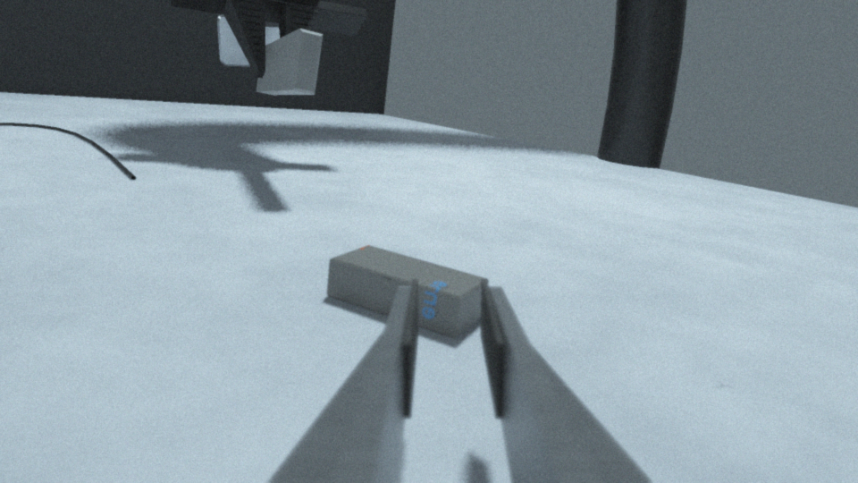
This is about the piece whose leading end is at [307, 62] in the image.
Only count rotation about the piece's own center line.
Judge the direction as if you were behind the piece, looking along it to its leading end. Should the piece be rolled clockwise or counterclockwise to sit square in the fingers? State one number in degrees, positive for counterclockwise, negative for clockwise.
-5

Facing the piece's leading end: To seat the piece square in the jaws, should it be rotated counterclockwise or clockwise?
Counterclockwise

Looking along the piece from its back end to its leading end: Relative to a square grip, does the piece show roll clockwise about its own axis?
No

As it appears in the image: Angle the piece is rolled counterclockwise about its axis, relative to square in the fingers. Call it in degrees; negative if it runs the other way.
-5
